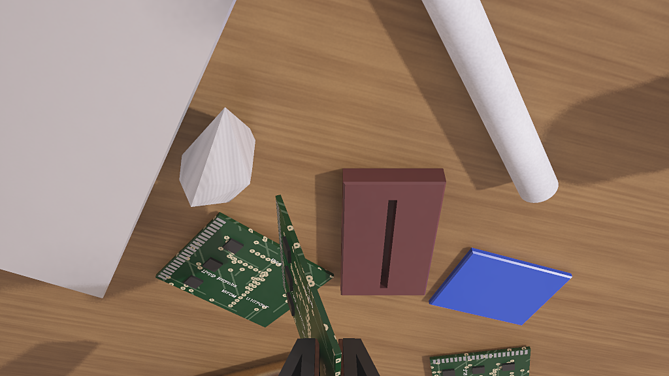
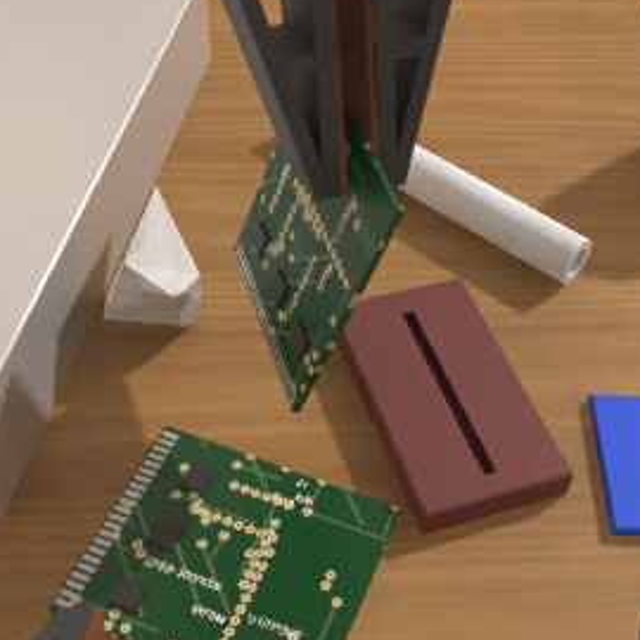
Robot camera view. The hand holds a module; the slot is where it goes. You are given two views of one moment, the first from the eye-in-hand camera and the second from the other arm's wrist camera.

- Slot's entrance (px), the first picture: (387, 247)
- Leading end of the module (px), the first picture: (281, 244)
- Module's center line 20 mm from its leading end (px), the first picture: (299, 294)
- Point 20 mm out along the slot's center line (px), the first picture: (392, 292)
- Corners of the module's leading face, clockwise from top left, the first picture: (275, 196), (280, 194), (287, 285), (283, 286)
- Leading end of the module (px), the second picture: (264, 327)
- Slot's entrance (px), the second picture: (446, 387)
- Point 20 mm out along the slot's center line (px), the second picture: (457, 326)
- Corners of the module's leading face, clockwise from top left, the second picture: (233, 252), (240, 252), (298, 411), (291, 412)
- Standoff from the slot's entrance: 13.6 mm
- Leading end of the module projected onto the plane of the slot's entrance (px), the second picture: (265, 368)
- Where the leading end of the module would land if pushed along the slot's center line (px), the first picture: (284, 214)
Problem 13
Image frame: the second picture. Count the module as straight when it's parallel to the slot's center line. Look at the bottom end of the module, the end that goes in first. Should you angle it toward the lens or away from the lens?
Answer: away
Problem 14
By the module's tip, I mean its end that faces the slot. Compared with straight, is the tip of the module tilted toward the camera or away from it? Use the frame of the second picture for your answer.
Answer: The tip is tilted 5.1° toward the camera.
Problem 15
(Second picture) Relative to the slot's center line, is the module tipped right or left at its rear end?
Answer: Right
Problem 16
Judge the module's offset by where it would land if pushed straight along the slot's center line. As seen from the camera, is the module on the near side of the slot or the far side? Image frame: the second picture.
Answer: far
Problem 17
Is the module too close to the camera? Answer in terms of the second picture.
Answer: No.
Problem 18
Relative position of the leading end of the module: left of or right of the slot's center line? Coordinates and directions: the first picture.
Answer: Left
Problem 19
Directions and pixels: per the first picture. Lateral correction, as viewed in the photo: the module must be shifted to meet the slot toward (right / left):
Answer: Right
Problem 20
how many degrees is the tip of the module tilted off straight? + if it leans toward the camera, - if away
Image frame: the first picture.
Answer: +3.0°
